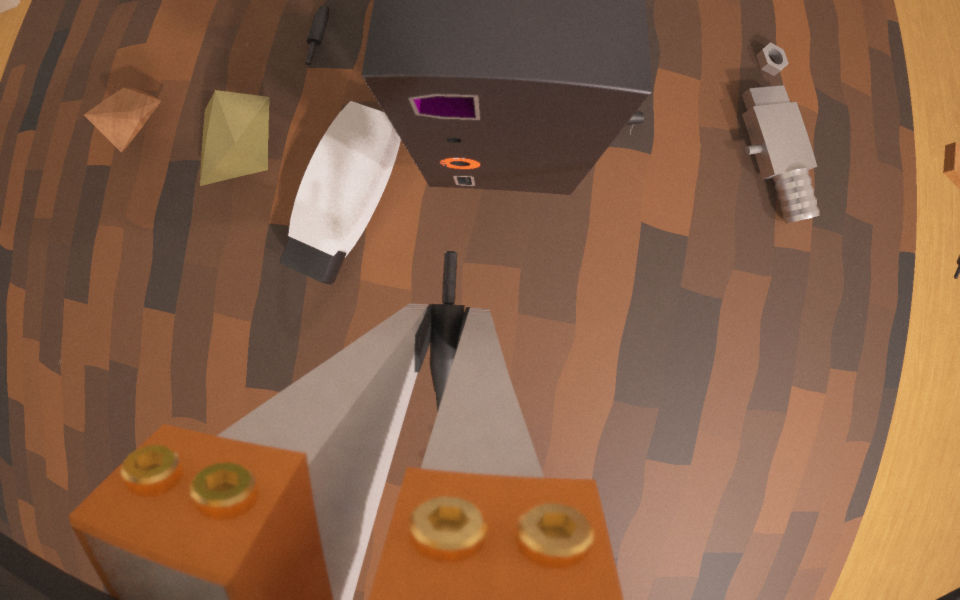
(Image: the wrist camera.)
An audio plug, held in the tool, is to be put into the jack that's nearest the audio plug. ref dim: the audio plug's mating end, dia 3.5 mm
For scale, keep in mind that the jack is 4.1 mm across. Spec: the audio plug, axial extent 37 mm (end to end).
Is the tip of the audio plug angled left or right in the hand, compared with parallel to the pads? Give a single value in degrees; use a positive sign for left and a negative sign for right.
2
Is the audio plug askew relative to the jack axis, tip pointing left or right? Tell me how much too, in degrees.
left, 1°
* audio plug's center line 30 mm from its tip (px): (445, 365)
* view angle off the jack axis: 72°
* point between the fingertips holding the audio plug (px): (449, 321)
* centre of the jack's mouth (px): (454, 140)
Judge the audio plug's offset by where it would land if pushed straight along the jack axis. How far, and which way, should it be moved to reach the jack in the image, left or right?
1 mm left
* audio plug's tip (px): (450, 251)
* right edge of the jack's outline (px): (461, 140)
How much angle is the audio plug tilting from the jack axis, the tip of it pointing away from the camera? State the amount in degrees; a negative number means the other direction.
2
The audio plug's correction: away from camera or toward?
Toward the camera.
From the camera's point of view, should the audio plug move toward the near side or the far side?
Toward the near side.
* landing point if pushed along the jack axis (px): (458, 143)
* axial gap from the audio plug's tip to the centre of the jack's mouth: 30 mm
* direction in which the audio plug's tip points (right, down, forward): [0.05, -1.00, 0.02]
